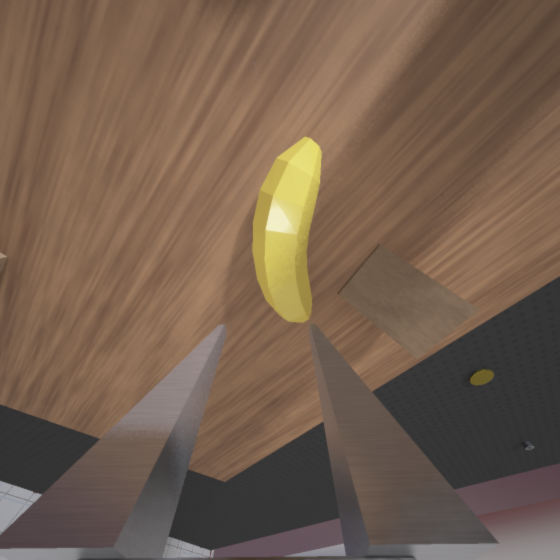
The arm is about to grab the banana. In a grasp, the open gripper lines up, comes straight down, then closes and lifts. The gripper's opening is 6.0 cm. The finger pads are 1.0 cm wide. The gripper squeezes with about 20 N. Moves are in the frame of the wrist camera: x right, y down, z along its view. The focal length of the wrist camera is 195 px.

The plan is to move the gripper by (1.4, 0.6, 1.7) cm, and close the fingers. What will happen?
The fingers miss it, and close on air.

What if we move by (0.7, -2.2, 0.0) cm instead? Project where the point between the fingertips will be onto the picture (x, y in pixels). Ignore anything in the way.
(276, 297)
